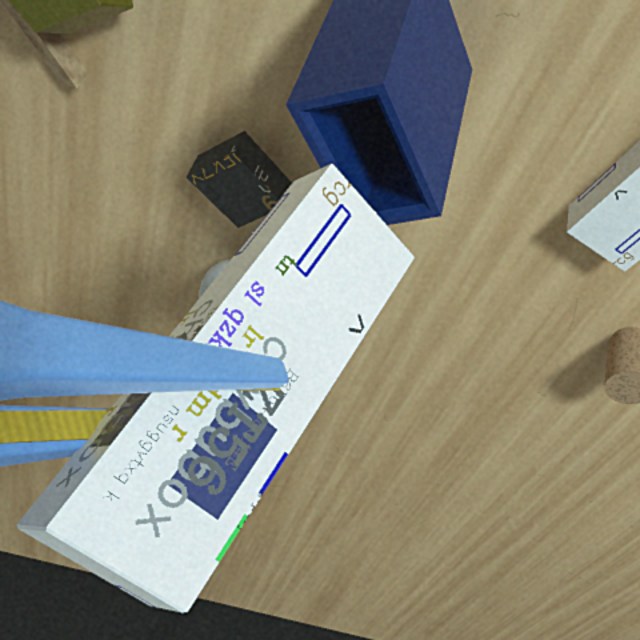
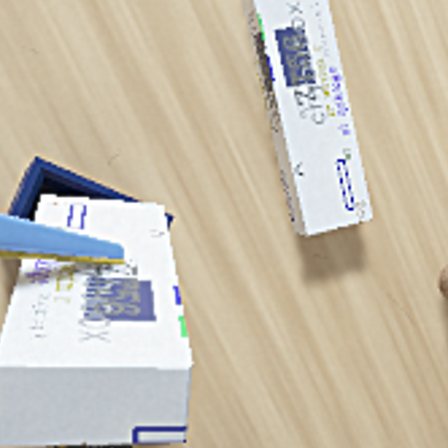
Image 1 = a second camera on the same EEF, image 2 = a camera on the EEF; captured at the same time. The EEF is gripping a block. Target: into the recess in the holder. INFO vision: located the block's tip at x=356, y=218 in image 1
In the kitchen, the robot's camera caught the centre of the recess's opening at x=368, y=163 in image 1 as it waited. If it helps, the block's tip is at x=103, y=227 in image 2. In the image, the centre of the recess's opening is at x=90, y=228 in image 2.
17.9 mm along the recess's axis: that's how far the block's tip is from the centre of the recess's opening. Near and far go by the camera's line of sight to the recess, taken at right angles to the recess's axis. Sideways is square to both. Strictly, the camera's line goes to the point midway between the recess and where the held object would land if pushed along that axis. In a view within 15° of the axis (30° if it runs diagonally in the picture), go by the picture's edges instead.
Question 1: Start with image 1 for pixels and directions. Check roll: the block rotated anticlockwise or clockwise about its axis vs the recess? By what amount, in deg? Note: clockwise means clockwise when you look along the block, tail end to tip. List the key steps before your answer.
Across its tip, its midline runs from x=315, y=172 to x=394, y=260
Matched to the recess, that would run from x=330, y=170 to x=379, y=261
So it's rolled about 21° anticlockwise
Answer: 21° anticlockwise
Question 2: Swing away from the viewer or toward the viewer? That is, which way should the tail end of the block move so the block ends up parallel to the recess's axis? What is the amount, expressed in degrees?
11° toward
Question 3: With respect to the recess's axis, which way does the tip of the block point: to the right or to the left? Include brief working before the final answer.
Tip at x=356, y=218
50 mm back along its center line: x=219, y=408
If it were straight, that would be at x=296, y=412
The difference has a component of 76.4 px to the left
At about 6.14 px/mm, that's 76.4 / 6.14 = 12.4 mm
Its tail end leans asin(12.4 / 50) = 14° that way, so its tip points to the right
Answer: Right
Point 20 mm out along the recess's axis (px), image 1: x=349, y=223
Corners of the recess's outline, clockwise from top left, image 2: x=45, y=175, x=156, y=222, x=132, y=279, x=19, y=235
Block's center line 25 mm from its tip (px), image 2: x=101, y=265
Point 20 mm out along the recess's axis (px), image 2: x=99, y=230
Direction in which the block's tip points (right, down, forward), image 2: [-0.32, -0.40, 0.86]
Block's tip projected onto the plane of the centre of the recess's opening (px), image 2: x=94, y=226
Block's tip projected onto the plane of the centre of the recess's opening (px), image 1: x=372, y=165
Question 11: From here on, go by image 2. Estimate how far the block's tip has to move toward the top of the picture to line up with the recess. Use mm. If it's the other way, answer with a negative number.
-0.6
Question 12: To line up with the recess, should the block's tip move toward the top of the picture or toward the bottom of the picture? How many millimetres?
0.6 mm down
